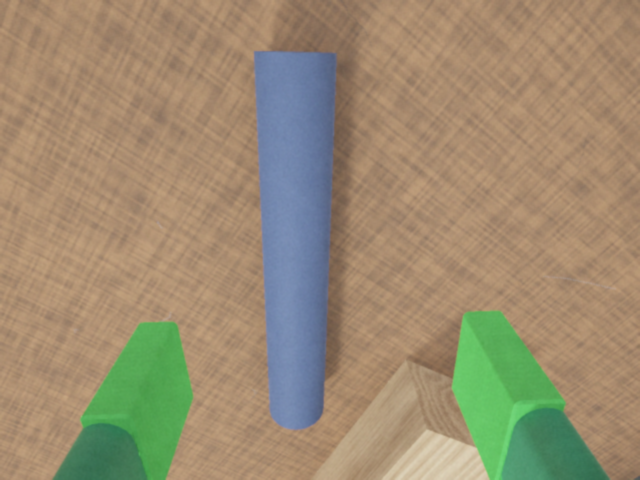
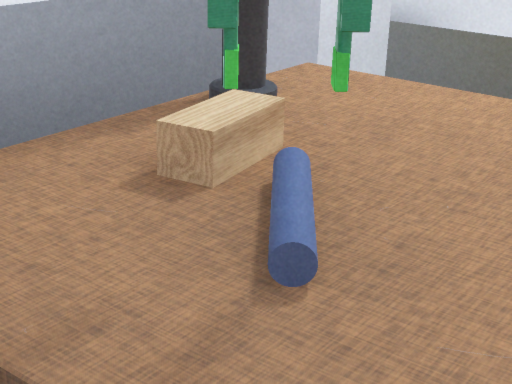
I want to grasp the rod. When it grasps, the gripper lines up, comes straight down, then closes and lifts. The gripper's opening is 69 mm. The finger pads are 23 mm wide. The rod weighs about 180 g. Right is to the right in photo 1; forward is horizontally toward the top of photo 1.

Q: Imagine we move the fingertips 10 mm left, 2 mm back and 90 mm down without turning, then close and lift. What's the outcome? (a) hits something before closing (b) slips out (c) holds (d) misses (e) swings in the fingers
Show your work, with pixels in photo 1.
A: Open fingertips: (220, 226) and (371, 222)
Their height above the table: 38 mm
Way in: clear.
Between the pads: nothing. They close 3 mm short of it.
Answer: d

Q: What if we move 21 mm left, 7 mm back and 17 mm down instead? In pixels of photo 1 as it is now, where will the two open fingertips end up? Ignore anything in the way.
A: (134, 341) and (364, 333)

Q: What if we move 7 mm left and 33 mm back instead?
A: (178, 449) and (416, 441)

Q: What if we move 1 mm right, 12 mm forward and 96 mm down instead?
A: (243, 192) and (394, 187)

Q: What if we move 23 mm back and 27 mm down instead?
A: (218, 357) and (421, 350)

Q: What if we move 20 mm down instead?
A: (205, 314) and (435, 306)

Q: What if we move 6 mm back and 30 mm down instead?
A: (214, 312) and (424, 305)

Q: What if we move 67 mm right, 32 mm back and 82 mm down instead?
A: (385, 289) and (530, 284)
